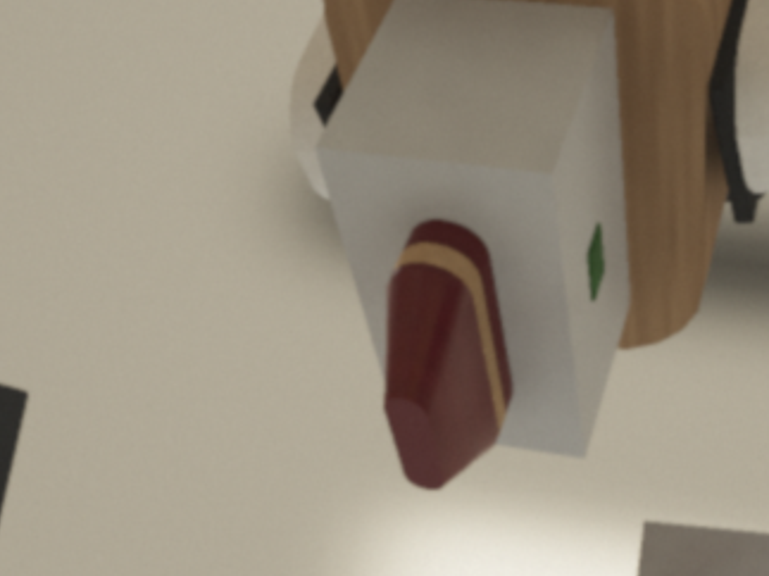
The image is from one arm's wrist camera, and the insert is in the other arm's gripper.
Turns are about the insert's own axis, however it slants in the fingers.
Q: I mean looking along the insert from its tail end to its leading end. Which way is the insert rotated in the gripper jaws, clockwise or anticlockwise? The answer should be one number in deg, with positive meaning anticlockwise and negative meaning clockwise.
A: 10
